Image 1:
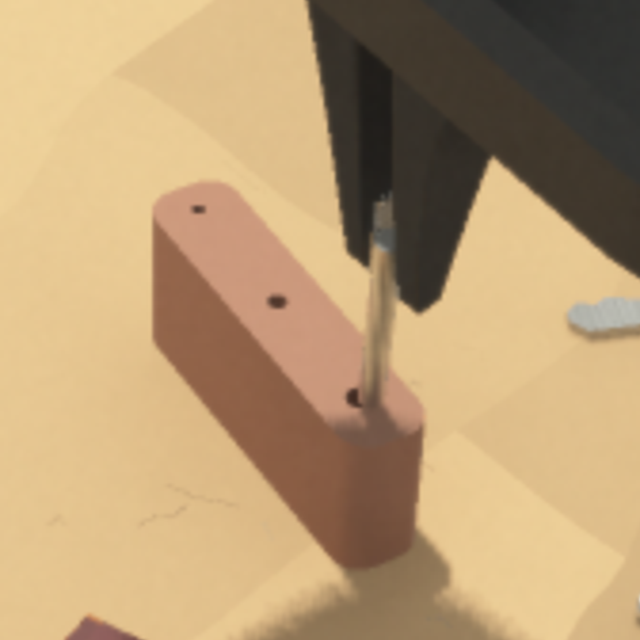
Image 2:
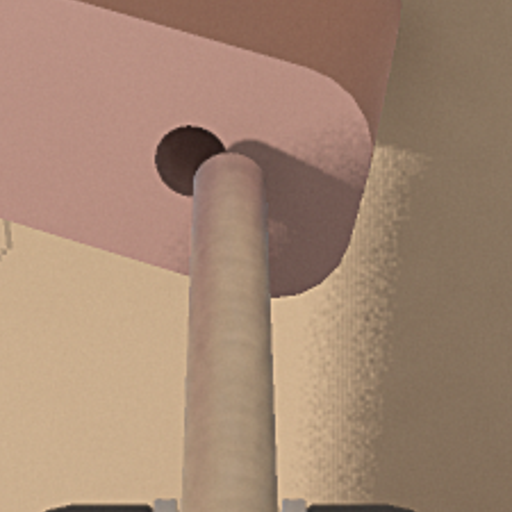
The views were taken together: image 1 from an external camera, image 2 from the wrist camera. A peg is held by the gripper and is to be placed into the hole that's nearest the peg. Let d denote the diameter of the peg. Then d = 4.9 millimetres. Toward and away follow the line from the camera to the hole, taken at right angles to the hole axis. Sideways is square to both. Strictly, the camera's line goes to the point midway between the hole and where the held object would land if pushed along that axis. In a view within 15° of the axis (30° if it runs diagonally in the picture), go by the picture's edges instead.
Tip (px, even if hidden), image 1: (371, 398)
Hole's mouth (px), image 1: (359, 397)
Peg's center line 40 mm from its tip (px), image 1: (386, 264)
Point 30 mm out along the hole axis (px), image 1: (368, 269)
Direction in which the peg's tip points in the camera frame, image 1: [-0.10, 0.42, 0.90]
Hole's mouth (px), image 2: (192, 161)
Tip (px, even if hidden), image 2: (229, 181)
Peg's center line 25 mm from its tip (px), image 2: (229, 438)
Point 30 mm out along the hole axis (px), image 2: (84, 392)
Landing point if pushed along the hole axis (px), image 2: (235, 168)
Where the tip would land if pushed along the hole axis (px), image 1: (370, 407)
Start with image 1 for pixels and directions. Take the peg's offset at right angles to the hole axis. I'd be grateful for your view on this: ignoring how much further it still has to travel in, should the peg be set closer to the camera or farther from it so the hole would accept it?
farther
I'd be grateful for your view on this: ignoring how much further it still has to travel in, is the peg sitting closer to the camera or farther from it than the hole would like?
closer
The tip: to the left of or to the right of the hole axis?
Right
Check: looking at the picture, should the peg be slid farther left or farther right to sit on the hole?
Farther left
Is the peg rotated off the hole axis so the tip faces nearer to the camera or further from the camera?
Further
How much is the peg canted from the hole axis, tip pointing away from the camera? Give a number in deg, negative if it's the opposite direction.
12
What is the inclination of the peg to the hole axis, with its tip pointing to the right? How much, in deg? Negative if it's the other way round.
-1
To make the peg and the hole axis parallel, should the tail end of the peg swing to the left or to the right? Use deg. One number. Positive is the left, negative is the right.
1
